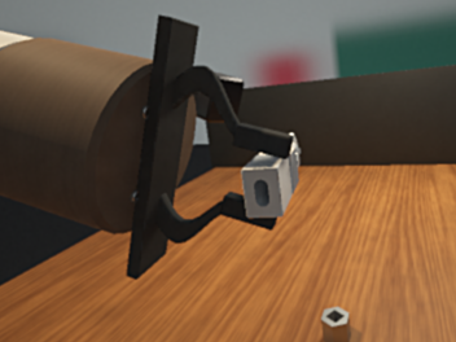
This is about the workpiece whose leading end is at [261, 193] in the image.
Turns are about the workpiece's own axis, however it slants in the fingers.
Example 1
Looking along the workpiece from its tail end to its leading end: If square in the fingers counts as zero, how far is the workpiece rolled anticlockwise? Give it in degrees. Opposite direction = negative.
-17.7
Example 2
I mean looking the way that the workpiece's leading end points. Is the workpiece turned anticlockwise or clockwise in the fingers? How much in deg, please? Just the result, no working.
17.7 degrees clockwise
